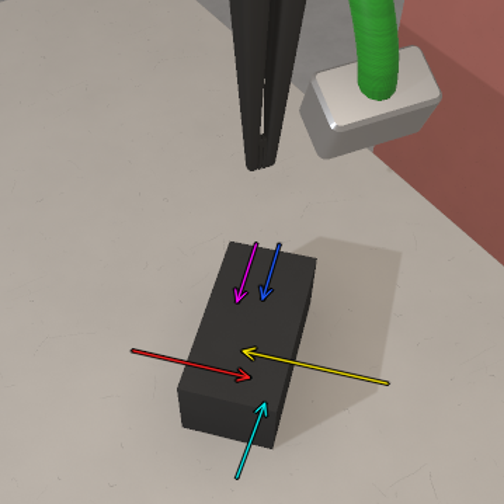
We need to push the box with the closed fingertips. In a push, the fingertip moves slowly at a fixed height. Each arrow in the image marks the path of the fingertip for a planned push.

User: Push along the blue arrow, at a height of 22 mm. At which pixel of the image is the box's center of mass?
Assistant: (250, 341)

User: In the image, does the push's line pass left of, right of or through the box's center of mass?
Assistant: Through it

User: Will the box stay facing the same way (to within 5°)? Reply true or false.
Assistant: true
